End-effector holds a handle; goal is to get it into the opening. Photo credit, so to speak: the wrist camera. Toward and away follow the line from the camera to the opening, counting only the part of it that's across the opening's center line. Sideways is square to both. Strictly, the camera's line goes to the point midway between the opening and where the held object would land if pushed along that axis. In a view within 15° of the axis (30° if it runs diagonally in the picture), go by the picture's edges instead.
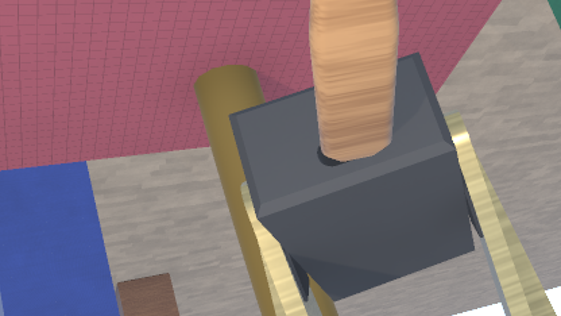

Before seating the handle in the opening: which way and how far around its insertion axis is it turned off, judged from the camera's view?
clockwise 3.4°
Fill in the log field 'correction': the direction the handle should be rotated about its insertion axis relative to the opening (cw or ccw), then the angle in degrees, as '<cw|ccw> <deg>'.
ccw 3.4
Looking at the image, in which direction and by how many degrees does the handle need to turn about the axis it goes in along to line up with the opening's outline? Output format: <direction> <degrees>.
counterclockwise 3.4
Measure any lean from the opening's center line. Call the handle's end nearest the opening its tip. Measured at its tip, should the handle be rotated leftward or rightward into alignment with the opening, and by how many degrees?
Rightward, 10.1°
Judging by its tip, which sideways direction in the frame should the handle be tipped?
Right
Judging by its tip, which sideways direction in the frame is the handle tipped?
Left
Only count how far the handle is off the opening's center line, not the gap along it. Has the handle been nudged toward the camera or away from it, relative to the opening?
Toward it
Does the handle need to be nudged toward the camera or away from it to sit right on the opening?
Away from it
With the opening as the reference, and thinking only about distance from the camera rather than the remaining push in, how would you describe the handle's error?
Closer to the camera than the target
